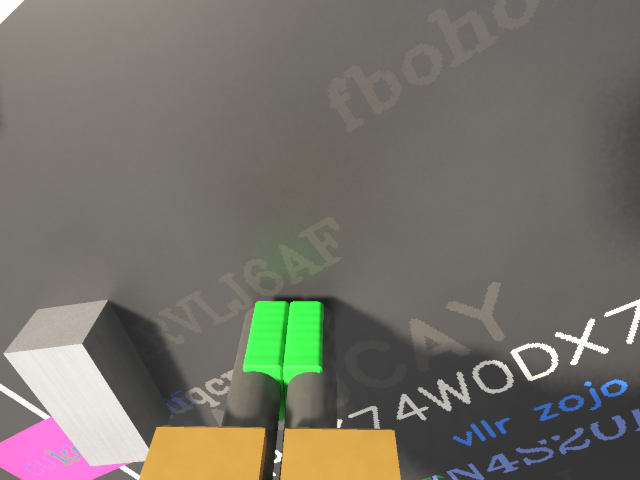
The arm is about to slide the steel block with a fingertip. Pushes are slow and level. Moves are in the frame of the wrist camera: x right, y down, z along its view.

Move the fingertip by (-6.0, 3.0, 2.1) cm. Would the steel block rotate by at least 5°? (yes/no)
yes
